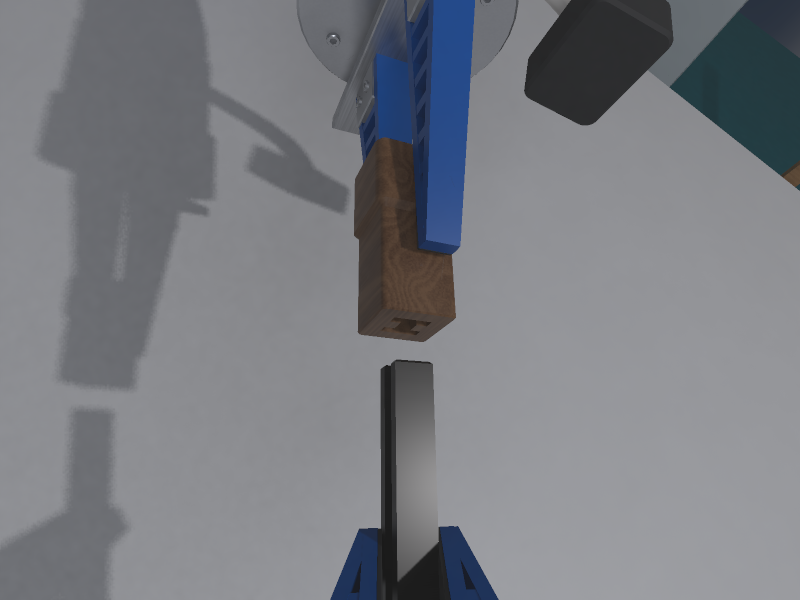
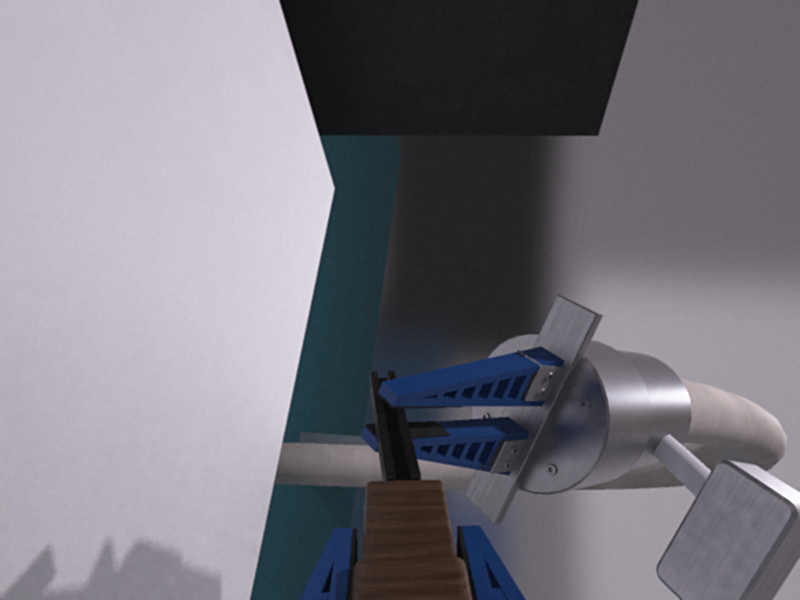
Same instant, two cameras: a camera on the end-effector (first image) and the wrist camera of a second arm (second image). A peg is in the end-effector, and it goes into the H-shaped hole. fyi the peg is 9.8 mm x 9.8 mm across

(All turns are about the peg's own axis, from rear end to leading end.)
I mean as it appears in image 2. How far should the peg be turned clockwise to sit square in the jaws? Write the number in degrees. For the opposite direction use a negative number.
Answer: 21
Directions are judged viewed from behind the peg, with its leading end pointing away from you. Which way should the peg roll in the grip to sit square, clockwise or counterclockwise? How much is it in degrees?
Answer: Counterclockwise, 21°
